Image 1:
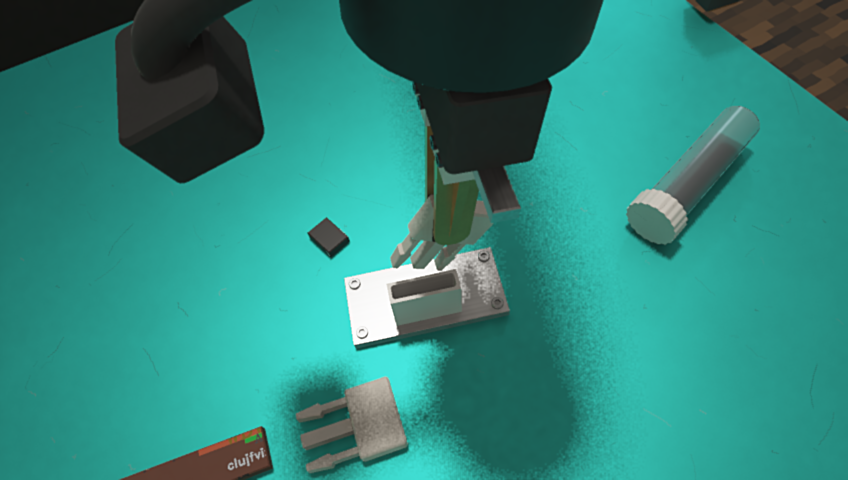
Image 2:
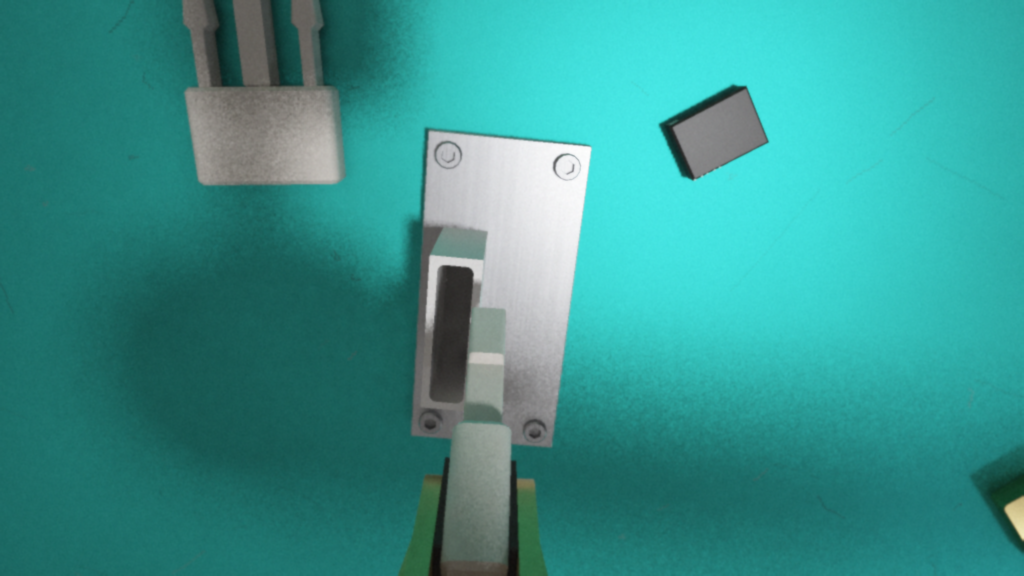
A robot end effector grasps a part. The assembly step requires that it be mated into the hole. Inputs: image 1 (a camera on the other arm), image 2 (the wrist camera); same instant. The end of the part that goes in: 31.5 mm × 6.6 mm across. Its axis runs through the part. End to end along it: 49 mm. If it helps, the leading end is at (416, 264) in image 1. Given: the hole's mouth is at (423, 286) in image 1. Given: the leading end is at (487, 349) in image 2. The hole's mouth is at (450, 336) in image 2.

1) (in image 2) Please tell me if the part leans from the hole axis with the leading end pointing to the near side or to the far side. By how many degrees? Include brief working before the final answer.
Leading end at (487, 349)
30 mm back along its center line: (479, 488)
If it were straight, that would be at (480, 421)
The difference has a component of 81.2 px to the far side
At about 5.11 px/mm, that's 81.2 / 5.11 = 15.9 mm
Its tail end leans asin(15.9 / 30) = 32° that way, so its leading end points to the near side
Answer: 32 deg to the near side
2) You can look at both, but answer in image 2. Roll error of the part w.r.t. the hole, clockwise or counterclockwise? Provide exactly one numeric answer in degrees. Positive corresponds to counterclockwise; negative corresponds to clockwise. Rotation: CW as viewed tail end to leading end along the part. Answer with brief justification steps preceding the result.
Across its leading end, its midline runs from (471, 349) to (502, 350)
Matched to the hole, that would run from (471, 348) to (502, 351)
So it's rolled about 2° counterclockwise
Answer: 2
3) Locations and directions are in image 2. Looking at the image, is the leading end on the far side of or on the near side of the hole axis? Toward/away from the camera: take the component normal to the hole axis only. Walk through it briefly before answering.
Image 2: leading end at (487, 349), hole at (450, 336)
Image 1: leading end at (416, 264), hole at (423, 286)
Let g be the gap along the axis, d the offset away from image 2's camera, and s the offset to the right in image 2
s ≈ 8.2 mm
In image 2 it looks 1.0 mm out along the axis: 0.38 g + 0.92 d - 0.07 s = 1.0
In image 1 it looks 11.2 mm out along the axis: 0.44 g - 0.02 d + 0.9 s = 11.2
Solving: g = 8.6 mm, d = -1.8 mm
Answer: near side
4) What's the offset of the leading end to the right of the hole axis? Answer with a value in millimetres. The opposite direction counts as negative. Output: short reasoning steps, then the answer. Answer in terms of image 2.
Leading end at (487, 349), hole at (450, 336)
Gap along the axis ≈ 8.6 mm
Pushed straight in, it lands at (488, 334)
Its miss has a component of 37.0 px right
Scale that way ≈ 4.5 px/mm
Offset = 37.0 / 4.5 = 8.2 mm
Answer: 8.2
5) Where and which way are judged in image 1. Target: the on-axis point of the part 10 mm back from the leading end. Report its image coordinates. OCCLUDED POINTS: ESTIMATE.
(425, 253)
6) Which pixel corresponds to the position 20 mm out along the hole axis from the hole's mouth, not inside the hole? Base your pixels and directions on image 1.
(420, 267)
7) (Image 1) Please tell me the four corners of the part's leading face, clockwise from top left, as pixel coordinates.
(389, 257), (438, 260), (442, 271), (392, 268)
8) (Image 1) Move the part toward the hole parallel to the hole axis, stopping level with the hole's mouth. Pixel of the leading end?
(417, 272)
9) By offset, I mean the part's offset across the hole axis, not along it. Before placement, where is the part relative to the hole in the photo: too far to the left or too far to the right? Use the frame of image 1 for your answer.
It's too far to the left.
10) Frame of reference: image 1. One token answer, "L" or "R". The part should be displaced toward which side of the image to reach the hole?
R
